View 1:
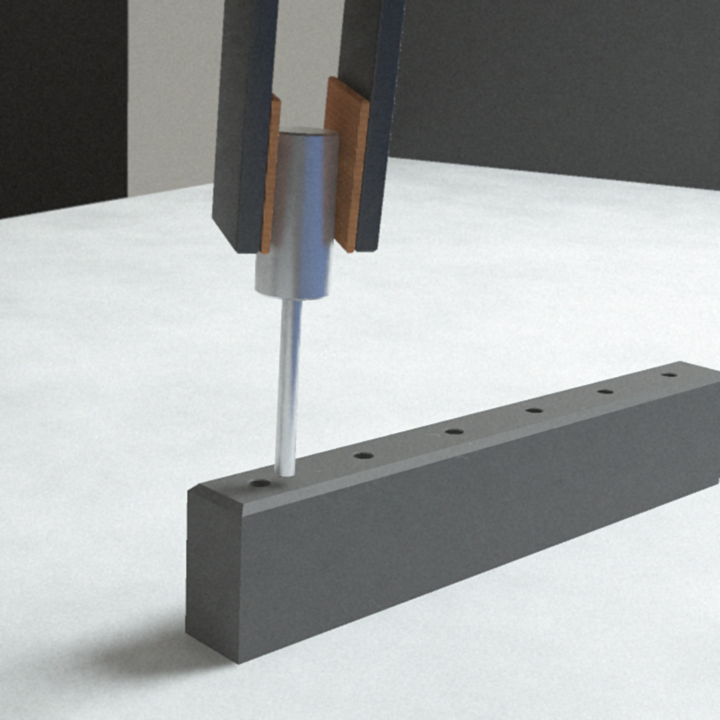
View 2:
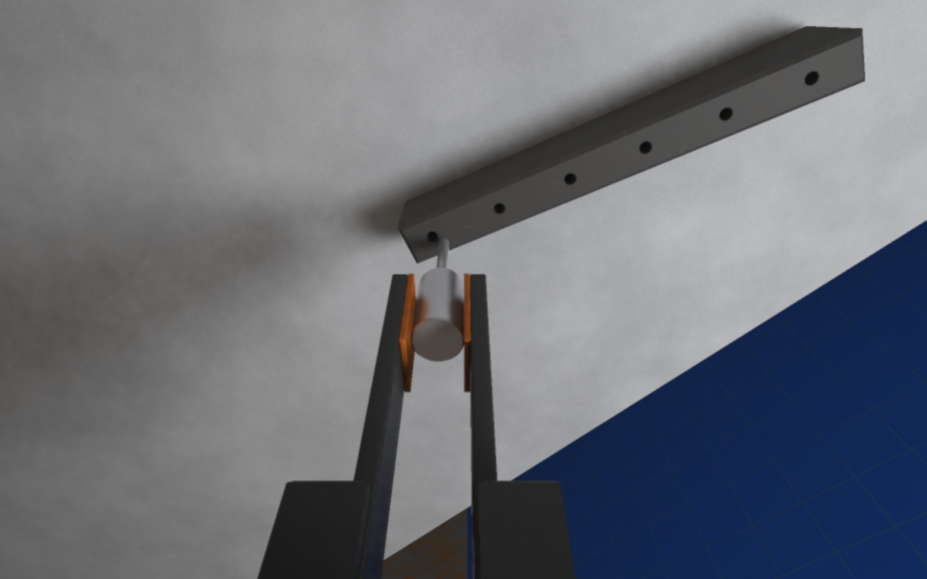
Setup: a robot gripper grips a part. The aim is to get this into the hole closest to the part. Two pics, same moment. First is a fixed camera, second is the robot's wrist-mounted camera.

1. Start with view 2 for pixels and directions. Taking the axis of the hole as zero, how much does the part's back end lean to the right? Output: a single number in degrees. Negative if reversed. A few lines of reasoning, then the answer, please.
Tip at [443, 242]
50 mm back along its center line: [439, 308]
If it were straight, that would be at [437, 308]
The difference has a component of 2.2 px to the right
At about 3.3 px/mm, that's 2.2 / 3.3 = 0.7 mm
Its back end leans asin(0.7 / 50) = 1° that way, so its tip points to the left
Answer: 1
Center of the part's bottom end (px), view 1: [284, 474]
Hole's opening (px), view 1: [259, 482]
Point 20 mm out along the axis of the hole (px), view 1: [261, 385]
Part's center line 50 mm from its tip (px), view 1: [295, 223]
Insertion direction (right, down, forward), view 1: [-0.05, 0.97, 0.26]
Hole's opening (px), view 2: [432, 236]
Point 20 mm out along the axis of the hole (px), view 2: [428, 258]
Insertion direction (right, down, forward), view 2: [0.00, -0.49, 0.87]
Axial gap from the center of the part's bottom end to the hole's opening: 2.0 mm
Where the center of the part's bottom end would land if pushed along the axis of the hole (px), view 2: [444, 240]
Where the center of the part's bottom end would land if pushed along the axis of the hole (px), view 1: [284, 483]
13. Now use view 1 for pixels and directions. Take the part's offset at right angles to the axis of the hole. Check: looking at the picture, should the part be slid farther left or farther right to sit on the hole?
Farther left
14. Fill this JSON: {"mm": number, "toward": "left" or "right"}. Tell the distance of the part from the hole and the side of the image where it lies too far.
{"mm": 4.9, "toward": "right"}
